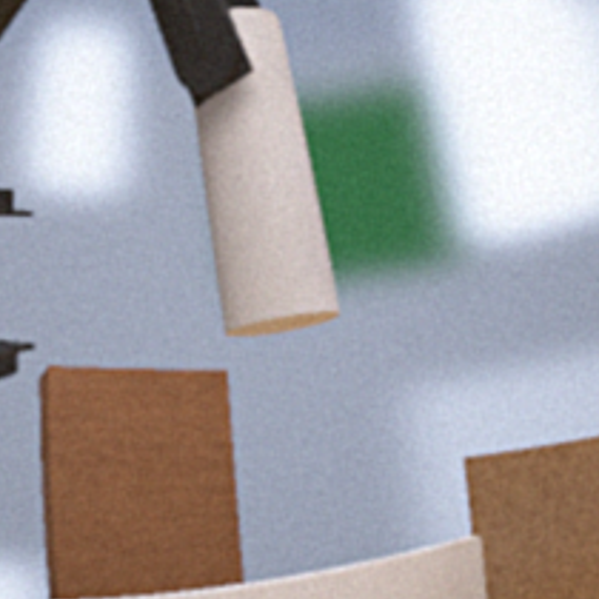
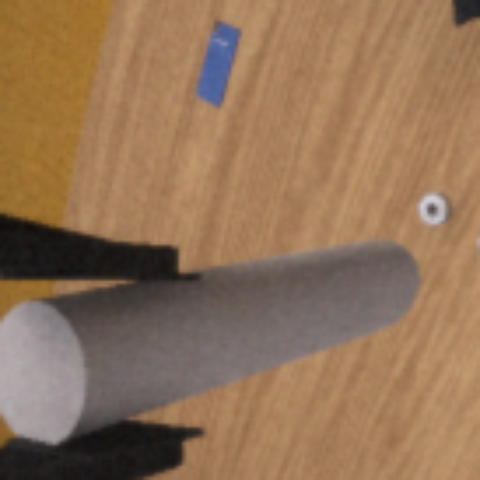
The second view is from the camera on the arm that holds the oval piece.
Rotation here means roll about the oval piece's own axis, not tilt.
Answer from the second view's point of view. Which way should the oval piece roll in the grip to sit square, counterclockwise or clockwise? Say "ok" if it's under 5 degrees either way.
clockwise

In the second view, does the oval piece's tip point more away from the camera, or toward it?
away

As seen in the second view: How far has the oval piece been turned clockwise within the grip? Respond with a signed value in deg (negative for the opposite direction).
-21

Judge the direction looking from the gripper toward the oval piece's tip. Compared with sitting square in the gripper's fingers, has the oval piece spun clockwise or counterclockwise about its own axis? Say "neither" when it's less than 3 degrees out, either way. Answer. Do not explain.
counterclockwise
